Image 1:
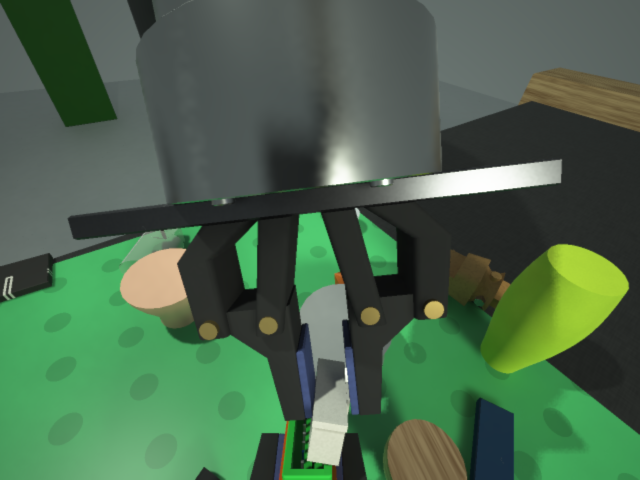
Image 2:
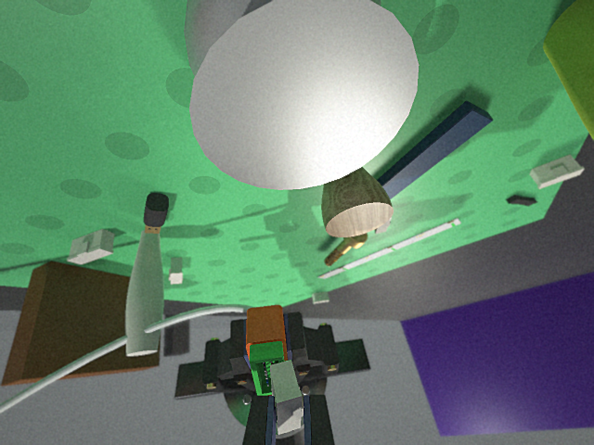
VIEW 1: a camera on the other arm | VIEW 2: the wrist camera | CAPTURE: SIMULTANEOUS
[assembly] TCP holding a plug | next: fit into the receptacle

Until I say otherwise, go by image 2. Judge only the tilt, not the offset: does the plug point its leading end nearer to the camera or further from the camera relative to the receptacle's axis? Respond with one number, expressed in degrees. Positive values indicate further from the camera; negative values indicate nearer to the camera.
1
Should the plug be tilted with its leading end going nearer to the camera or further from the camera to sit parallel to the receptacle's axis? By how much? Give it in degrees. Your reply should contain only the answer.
nearer, 1°
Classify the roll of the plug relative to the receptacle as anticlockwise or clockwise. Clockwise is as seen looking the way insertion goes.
clockwise
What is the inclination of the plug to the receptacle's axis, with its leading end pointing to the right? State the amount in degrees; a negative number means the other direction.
-8
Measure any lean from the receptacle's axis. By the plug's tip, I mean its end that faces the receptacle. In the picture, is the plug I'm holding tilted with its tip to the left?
Yes
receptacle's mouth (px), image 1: (308, 429)
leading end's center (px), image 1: (324, 426)
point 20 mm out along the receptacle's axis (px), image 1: (308, 373)
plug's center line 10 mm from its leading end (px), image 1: (328, 399)
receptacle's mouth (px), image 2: (269, 378)
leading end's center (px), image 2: (281, 378)
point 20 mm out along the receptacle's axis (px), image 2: (272, 436)
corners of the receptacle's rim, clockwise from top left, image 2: (255, 363), (278, 360), (282, 390), (262, 394)
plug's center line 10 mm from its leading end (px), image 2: (286, 404)
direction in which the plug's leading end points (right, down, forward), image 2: [-0.27, -0.52, 0.81]
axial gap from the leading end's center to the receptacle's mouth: 0.9 mm
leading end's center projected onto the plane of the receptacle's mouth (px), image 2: (280, 376)
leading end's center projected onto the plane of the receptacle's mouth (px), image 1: (324, 428)
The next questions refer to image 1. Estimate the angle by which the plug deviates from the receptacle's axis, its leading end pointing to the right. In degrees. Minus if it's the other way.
-8
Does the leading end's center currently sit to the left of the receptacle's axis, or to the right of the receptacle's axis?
right
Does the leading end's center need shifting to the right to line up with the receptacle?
no
